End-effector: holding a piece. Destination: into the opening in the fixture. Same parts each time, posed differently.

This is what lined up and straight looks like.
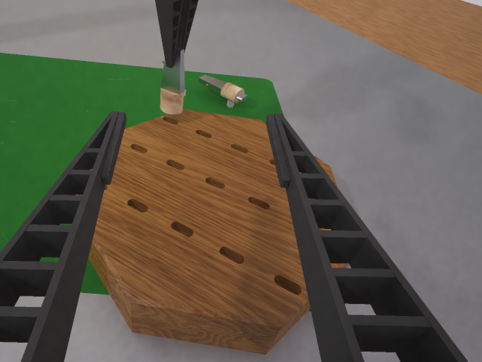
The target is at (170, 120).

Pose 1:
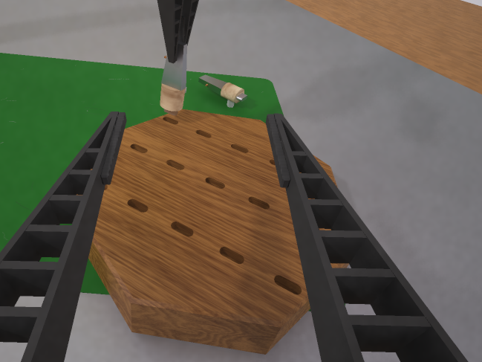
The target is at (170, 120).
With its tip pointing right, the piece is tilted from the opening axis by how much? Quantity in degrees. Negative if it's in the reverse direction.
-2.3
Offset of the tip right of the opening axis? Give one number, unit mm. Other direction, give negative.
0
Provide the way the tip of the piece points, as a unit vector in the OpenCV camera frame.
[-0.13, 0.81, 0.57]

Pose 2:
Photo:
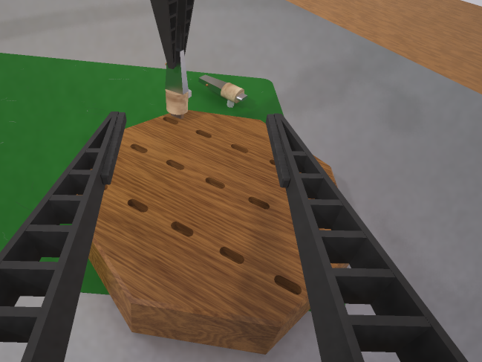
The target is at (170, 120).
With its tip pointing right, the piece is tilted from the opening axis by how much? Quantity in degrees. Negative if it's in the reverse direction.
+5.2
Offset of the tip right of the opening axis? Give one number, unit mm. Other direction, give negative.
+6
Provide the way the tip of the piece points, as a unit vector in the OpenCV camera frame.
[0.00, 0.82, 0.57]

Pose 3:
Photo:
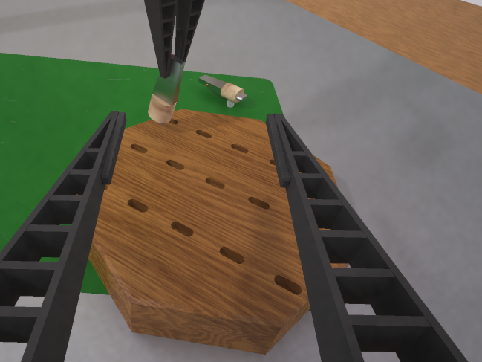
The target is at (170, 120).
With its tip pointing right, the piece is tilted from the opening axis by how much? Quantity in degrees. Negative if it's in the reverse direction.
-10.2
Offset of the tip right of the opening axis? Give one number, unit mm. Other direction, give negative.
-11
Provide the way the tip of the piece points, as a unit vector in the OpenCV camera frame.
[-0.27, 0.66, 0.70]

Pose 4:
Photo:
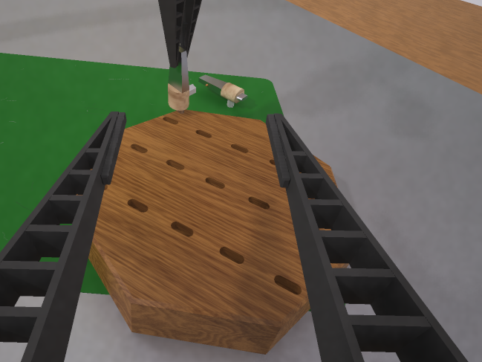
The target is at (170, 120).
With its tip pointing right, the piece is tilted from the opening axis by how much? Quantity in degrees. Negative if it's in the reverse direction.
+3.5
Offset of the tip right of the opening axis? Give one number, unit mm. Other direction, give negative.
+6
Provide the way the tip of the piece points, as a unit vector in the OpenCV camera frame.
[-0.03, 0.73, 0.69]

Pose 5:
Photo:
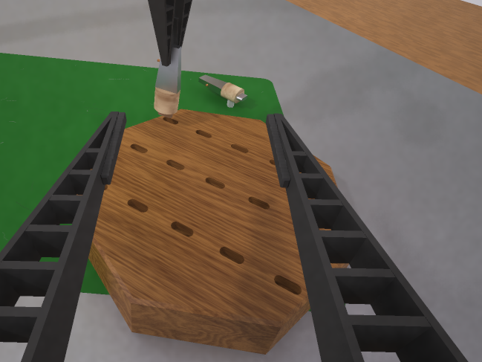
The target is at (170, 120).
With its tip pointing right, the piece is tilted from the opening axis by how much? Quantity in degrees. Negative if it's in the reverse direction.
-2.4
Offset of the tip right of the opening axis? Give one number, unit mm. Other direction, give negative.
-5
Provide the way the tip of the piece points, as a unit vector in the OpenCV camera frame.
[-0.13, 0.78, 0.61]

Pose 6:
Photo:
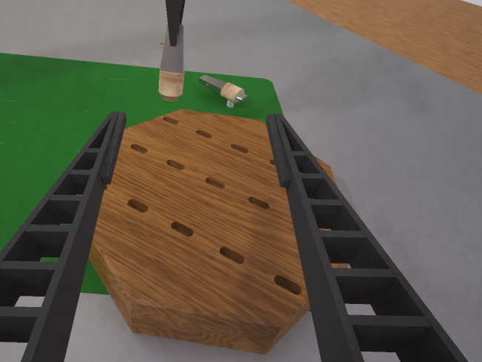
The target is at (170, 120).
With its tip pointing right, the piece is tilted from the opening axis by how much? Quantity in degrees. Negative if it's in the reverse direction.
-0.9
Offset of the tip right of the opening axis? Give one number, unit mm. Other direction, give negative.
-2
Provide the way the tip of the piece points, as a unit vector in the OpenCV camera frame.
[-0.10, 0.86, 0.50]
